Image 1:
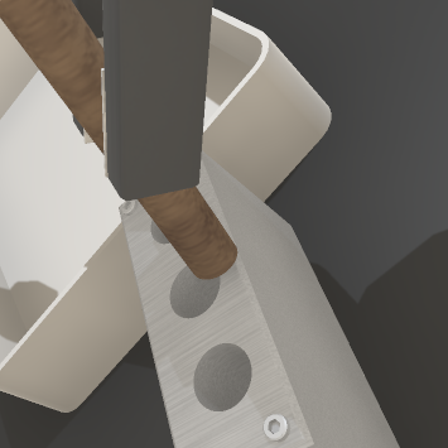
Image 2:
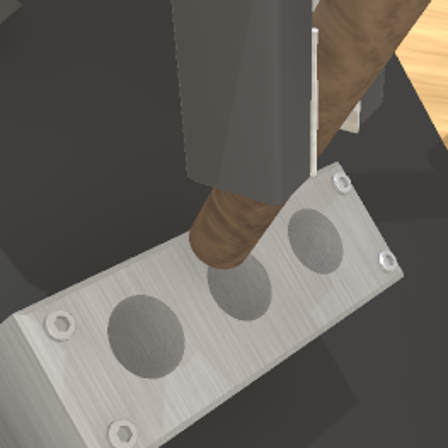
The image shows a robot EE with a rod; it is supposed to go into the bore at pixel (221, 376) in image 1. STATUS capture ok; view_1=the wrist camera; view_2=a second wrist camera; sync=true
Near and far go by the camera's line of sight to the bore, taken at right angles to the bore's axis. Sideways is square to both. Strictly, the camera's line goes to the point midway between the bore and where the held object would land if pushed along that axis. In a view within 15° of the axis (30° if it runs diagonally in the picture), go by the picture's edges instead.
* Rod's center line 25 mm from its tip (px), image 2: (262, 174)
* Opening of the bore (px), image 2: (316, 240)
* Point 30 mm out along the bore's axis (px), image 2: (410, 184)

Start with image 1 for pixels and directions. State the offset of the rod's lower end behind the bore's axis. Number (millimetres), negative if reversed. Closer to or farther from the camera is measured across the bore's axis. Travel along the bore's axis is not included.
17.8

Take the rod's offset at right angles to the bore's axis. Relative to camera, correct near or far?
Near
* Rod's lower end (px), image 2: (219, 241)
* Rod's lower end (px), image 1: (214, 259)
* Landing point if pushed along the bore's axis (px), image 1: (221, 264)
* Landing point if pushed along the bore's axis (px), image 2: (211, 246)

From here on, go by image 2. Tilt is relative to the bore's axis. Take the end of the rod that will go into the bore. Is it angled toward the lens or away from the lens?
Away from the lens

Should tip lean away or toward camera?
toward
